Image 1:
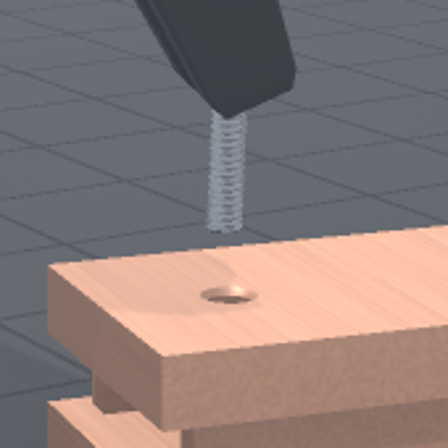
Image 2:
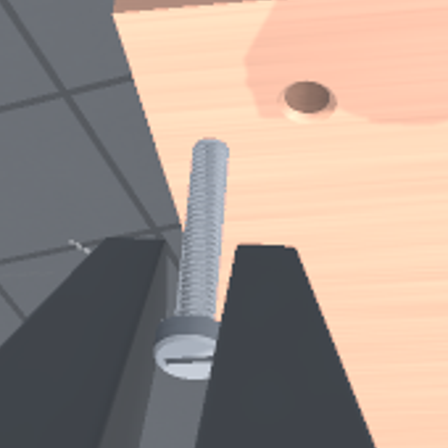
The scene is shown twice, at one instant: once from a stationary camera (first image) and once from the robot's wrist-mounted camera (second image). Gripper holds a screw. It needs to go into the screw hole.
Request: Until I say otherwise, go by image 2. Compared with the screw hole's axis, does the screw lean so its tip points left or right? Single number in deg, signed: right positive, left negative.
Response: -1
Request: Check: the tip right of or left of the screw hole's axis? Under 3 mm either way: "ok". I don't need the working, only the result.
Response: Left
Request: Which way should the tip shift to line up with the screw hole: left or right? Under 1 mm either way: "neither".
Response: Right
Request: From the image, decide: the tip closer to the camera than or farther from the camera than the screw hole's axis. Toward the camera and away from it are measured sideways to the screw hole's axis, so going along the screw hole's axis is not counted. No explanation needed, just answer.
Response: Closer
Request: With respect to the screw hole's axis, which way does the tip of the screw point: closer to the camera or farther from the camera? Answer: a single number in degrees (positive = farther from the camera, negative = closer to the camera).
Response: -2
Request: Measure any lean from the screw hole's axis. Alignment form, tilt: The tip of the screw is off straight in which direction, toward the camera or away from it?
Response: The tip is off straight by 2° toward the camera.
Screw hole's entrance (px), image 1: (229, 295)
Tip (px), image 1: (224, 229)
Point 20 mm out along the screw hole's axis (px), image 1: (231, 63)
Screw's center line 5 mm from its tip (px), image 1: (226, 169)
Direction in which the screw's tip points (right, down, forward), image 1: [-0.03, 0.99, 0.15]
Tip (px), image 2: (211, 149)
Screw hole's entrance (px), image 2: (306, 102)
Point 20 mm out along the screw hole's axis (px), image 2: (292, 292)
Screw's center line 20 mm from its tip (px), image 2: (191, 360)
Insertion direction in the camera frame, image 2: [0.08, -0.80, 0.59]
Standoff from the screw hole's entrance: 7.7 mm
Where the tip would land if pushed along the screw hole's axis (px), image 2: (219, 79)
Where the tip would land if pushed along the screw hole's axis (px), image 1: (223, 321)
